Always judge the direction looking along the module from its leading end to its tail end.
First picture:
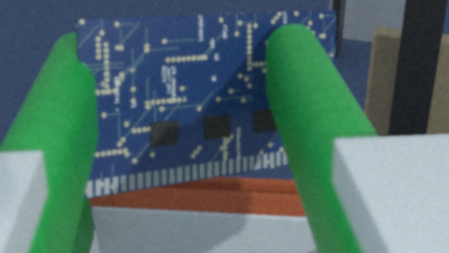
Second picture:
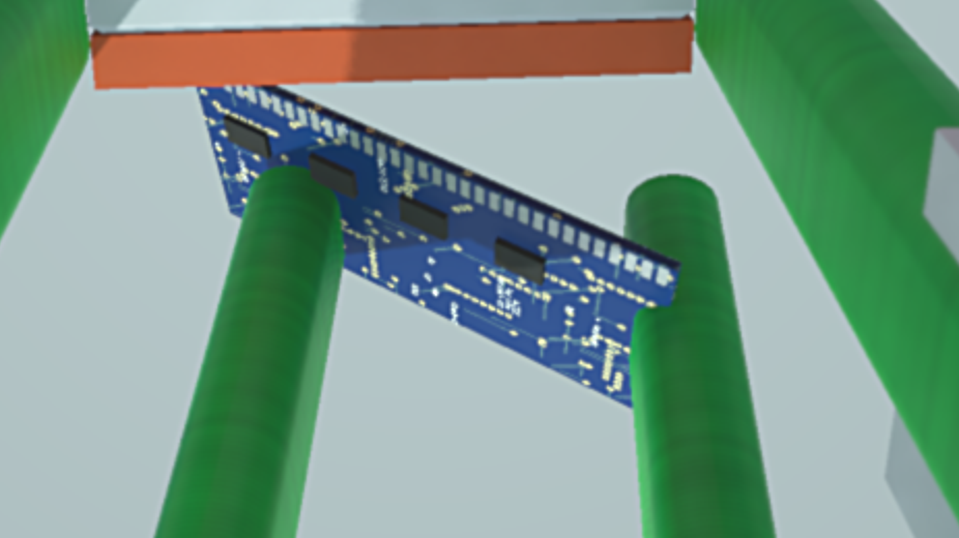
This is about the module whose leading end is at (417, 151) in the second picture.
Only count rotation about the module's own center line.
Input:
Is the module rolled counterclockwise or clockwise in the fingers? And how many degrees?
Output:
25° clockwise
